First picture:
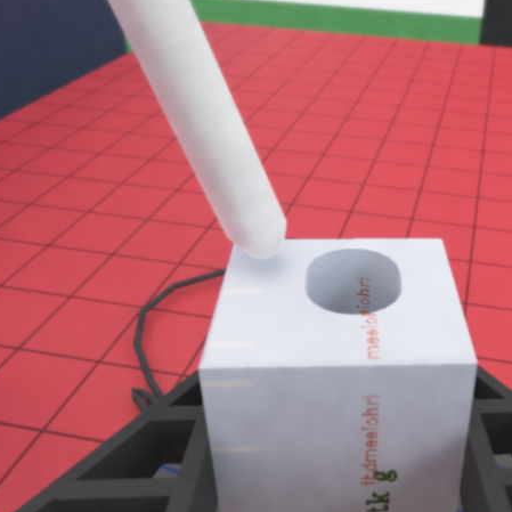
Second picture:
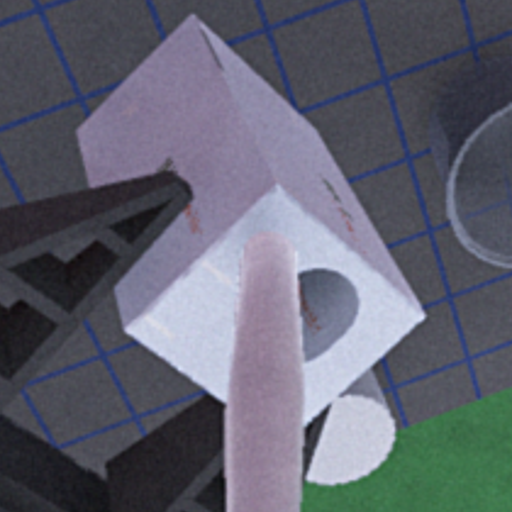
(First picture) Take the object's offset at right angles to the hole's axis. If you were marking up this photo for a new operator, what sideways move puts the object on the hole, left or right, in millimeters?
Right, 14.3 mm
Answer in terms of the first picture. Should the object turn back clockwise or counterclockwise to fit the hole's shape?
clockwise
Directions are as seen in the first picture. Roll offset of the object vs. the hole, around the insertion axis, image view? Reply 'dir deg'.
ccw 36
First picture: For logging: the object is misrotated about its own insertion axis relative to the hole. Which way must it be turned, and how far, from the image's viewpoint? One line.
clockwise 36 degrees
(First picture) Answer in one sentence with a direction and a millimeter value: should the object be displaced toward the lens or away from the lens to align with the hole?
It should be displaced 4.8 mm toward the lens.
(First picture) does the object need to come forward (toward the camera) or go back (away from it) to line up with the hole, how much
forward, 4.8 mm
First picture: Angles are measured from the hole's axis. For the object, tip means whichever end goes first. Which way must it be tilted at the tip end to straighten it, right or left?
left
